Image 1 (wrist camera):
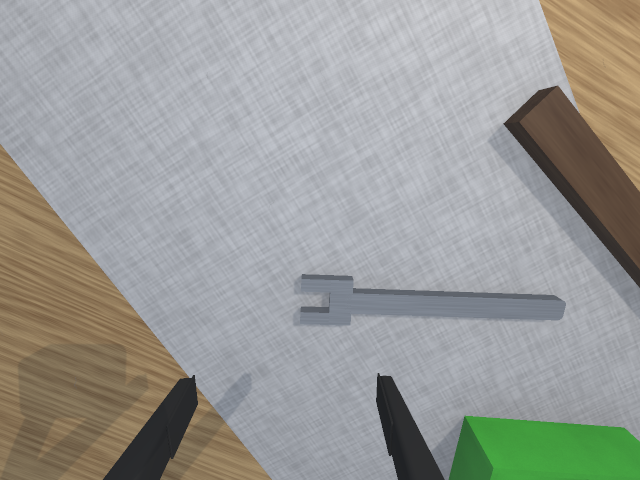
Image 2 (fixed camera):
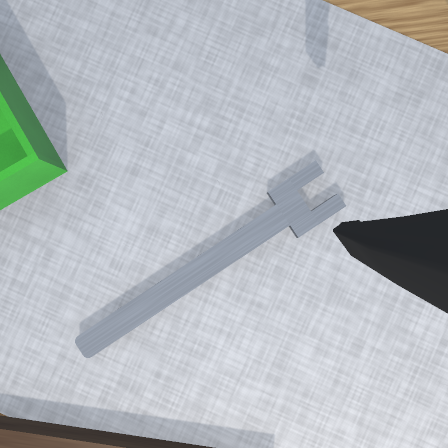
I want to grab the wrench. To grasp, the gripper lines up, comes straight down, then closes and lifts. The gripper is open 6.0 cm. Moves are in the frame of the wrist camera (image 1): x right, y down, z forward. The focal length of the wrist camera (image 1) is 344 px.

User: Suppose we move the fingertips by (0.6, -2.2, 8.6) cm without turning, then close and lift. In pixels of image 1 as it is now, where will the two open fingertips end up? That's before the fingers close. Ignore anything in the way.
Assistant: (259, 287) and (362, 286)

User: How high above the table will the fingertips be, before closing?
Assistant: 1.6 cm

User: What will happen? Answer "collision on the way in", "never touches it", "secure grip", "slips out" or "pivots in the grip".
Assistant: never touches it
